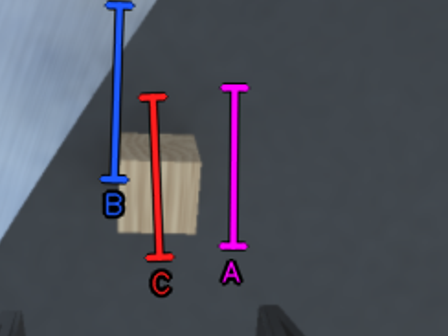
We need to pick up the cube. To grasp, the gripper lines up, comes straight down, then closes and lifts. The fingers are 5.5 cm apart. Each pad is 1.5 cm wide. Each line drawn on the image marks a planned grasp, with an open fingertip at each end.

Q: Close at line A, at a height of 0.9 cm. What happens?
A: The fingers miss it, and close on air.
